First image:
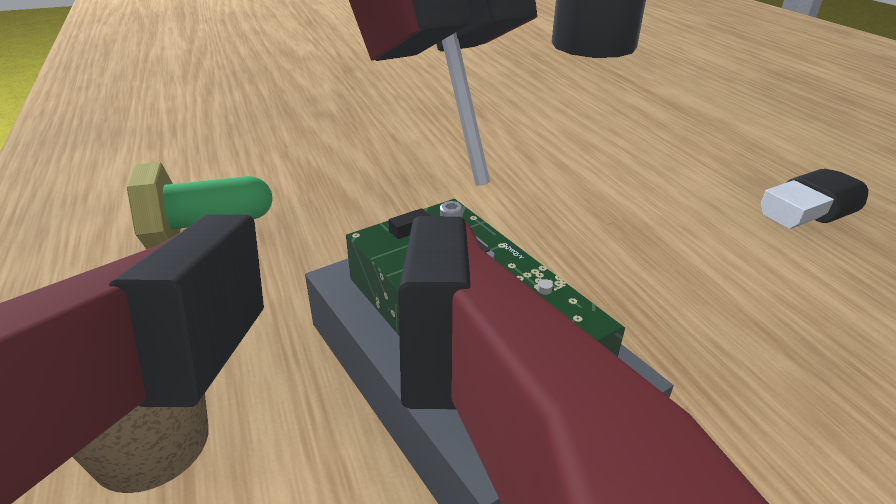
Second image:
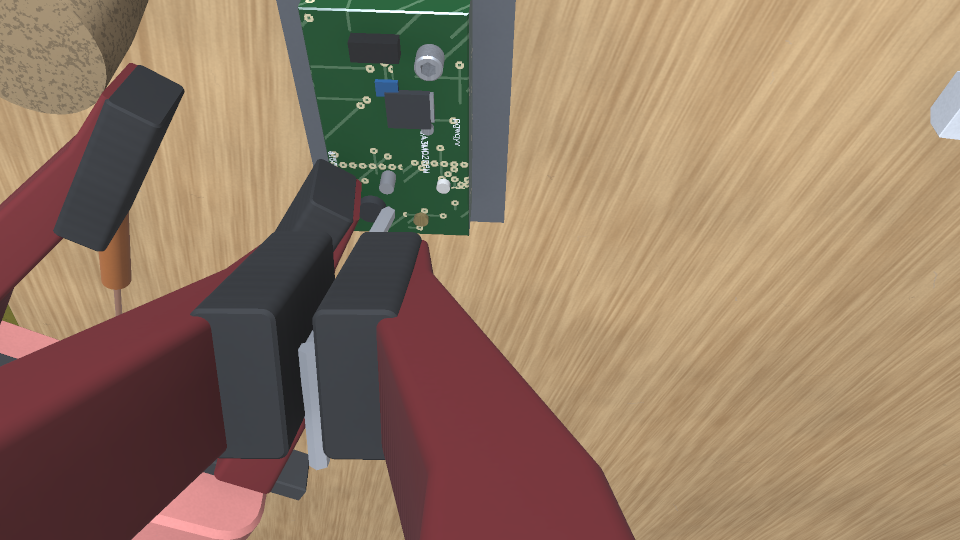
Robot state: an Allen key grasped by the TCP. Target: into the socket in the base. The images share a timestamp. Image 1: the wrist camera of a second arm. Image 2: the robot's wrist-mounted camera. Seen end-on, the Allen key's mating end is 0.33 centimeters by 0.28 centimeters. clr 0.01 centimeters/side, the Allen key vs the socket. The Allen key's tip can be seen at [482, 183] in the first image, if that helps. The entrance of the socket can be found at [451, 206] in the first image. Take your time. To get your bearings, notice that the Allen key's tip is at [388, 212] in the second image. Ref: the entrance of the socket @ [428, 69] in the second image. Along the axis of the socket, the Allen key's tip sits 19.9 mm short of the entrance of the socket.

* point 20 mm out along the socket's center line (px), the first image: [452, 137]
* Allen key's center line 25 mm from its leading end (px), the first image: [456, 66]
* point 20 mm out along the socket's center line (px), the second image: [418, 128]
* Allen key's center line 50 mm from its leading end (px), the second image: [323, 334]
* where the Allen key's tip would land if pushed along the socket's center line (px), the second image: [400, 153]
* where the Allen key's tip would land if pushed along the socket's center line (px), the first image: [478, 257]
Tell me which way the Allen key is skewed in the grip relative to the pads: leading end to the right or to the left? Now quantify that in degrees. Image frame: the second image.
right, 4°
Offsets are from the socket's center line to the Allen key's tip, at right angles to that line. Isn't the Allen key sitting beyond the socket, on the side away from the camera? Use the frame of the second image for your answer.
Yes
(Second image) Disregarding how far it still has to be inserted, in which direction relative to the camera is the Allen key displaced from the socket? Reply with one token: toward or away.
away
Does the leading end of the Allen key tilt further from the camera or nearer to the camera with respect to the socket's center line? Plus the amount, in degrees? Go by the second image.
further, 22°
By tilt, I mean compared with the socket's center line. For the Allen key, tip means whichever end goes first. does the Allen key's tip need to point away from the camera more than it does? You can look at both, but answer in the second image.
no
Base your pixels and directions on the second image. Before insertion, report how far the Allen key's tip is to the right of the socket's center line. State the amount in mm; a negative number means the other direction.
-2.8
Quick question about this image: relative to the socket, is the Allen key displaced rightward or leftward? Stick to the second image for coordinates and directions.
It's displaced leftward.
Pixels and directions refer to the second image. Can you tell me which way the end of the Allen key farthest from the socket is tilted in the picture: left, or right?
Left
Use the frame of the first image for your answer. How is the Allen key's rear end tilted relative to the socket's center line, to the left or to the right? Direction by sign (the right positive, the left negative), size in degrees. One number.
-15
